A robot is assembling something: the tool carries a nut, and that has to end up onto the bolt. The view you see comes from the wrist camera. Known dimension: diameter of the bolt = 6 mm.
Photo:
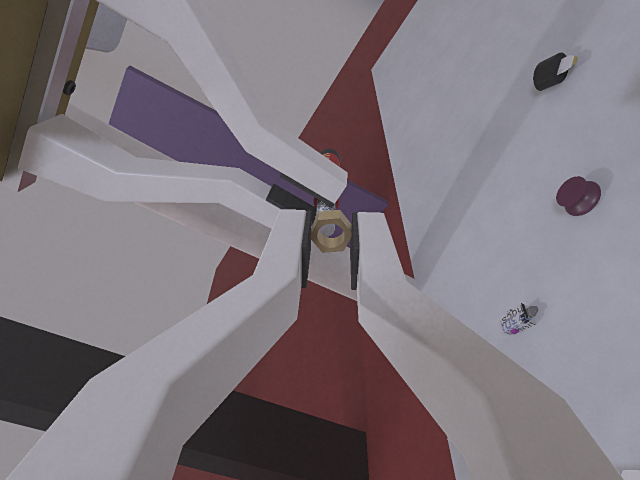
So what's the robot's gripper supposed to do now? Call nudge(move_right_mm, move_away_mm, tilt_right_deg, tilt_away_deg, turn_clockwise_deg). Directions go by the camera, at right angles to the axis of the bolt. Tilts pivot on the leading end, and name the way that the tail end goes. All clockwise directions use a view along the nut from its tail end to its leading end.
nudge(-1.8, 5.4, 0, 0, 0)
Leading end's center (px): (331, 226)
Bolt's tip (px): (324, 228)
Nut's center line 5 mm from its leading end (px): (331, 235)
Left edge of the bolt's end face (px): (314, 227)
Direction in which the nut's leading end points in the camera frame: [0.04, -0.49, 0.87]
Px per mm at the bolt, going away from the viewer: 3.1
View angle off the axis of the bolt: 28°
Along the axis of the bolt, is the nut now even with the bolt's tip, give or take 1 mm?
No
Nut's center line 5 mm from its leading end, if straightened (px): (331, 235)
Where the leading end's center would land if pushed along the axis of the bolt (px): (331, 211)
